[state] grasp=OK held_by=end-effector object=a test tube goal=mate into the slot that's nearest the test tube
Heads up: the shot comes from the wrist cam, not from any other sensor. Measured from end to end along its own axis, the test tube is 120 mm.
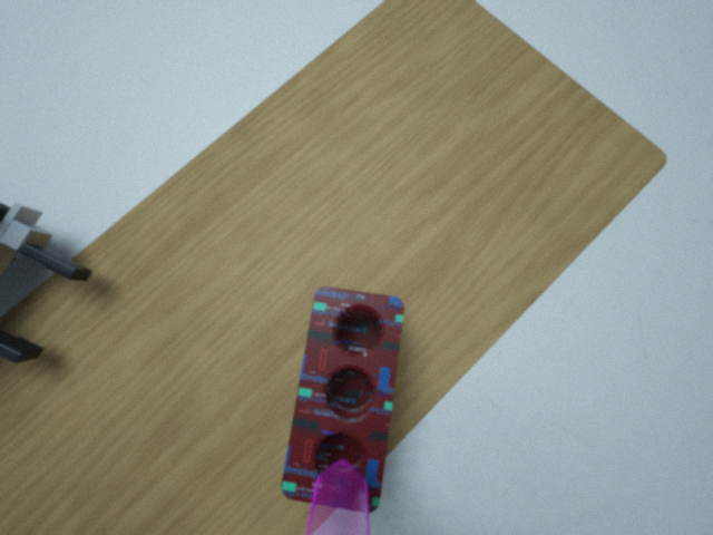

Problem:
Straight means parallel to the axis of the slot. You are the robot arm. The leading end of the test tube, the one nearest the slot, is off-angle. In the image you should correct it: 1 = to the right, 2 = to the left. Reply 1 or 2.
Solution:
1
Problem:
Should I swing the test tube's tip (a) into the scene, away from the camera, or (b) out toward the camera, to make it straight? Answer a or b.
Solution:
a
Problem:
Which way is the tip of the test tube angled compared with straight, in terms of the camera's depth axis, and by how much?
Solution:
Toward the camera, 10.7°
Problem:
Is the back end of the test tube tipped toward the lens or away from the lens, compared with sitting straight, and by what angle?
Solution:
Away from the lens, 10.7°
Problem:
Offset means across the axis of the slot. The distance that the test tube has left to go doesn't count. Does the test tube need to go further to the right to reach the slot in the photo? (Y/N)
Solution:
N
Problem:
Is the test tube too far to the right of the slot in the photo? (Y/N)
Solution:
Y
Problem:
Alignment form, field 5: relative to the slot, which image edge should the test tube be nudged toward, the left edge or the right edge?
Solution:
Left edge
